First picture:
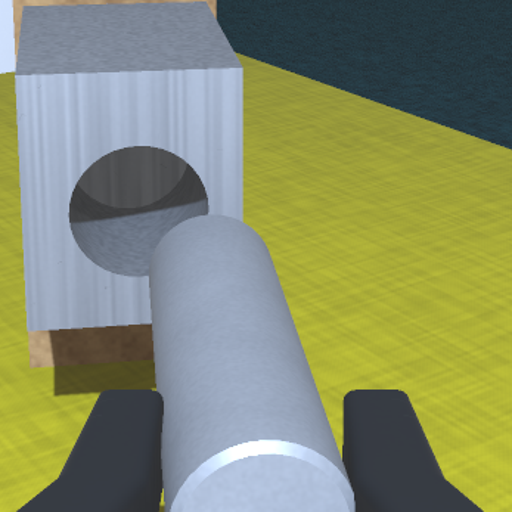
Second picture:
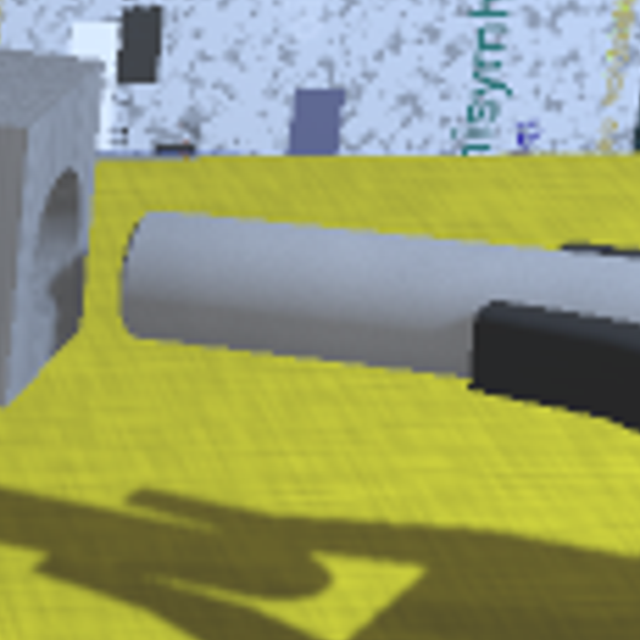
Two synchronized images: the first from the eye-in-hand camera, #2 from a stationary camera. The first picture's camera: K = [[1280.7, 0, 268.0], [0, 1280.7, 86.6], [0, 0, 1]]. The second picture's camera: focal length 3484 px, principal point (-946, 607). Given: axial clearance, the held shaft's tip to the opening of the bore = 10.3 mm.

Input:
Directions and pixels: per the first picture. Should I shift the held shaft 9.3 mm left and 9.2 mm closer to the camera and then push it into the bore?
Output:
Not yet. Swing the held shaft's tail end 4° farther from the camera, pivoting on its tip. Then make that move, and guide it straight in.
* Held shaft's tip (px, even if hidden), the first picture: (210, 271)
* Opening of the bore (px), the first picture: (139, 212)
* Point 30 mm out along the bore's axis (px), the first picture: (152, 284)
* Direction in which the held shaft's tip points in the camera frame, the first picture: [-0.12, -0.21, 0.97]
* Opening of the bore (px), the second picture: (56, 242)
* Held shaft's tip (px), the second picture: (139, 273)
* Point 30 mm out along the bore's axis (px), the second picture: (249, 272)
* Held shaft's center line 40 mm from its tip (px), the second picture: (397, 302)
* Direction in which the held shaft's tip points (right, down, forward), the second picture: [-0.81, -0.16, 0.56]
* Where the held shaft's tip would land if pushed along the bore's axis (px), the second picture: (74, 263)
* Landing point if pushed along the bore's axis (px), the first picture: (203, 247)
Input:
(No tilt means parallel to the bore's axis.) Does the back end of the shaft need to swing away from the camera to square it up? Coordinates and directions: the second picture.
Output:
Yes
